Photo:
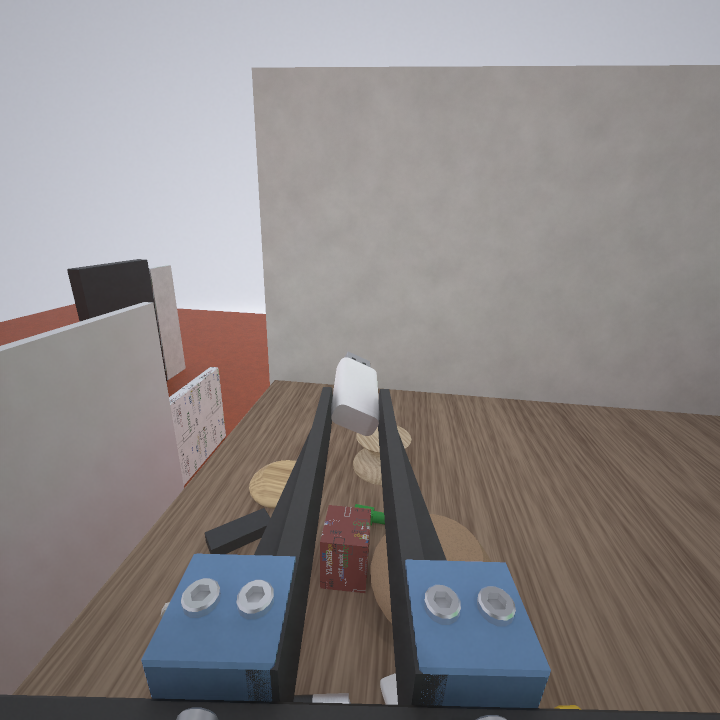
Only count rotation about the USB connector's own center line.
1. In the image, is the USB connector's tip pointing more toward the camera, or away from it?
away

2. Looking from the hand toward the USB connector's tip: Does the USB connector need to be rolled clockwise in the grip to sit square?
no

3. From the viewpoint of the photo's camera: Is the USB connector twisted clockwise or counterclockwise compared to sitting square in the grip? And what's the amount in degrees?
clockwise, 25 degrees
